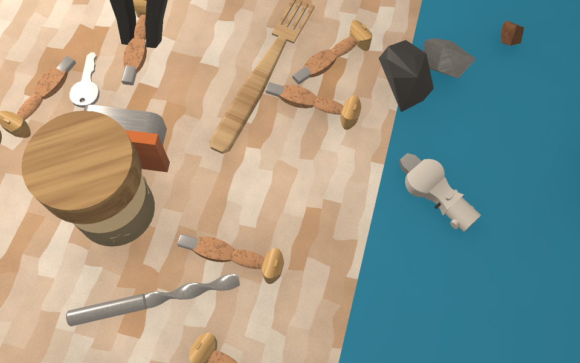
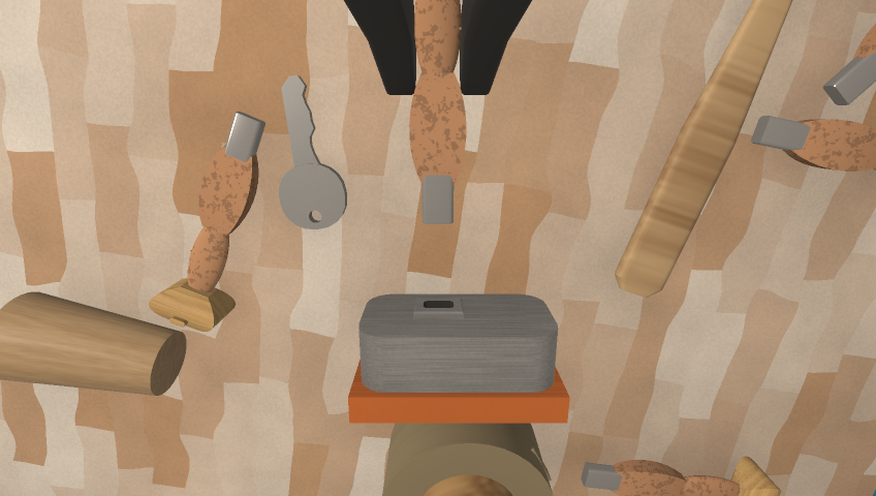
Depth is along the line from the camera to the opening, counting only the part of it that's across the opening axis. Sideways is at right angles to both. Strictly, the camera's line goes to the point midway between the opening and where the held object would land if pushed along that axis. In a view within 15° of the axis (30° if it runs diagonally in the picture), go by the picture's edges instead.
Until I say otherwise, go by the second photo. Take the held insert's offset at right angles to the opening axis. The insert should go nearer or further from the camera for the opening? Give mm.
Further, 3.1 mm.

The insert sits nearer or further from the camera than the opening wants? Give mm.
Nearer, 3.1 mm.
